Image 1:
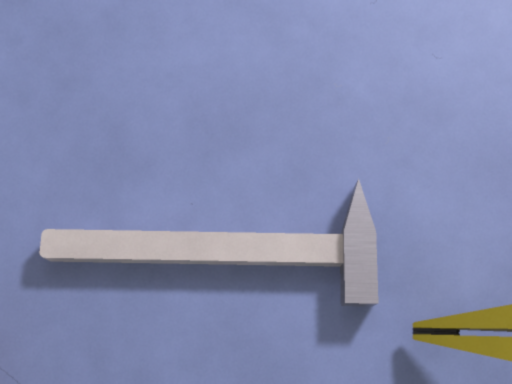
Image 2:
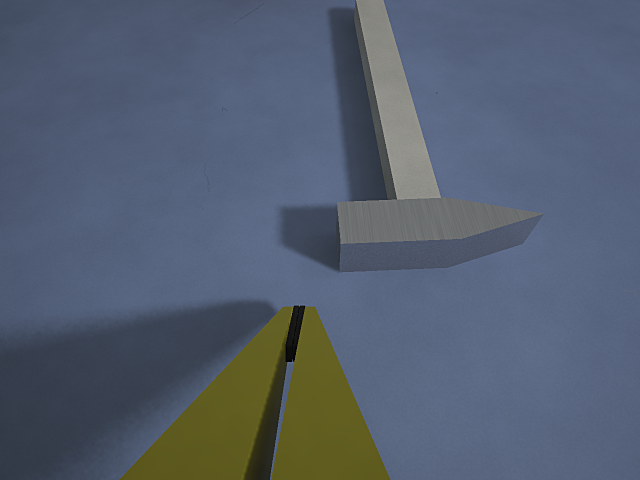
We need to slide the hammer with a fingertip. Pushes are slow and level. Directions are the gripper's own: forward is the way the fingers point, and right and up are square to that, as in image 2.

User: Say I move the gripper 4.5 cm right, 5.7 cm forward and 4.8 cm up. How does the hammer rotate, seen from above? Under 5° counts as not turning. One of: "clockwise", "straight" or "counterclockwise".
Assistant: clockwise

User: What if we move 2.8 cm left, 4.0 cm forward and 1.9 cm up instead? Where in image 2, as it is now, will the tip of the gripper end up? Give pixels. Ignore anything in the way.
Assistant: [242, 235]
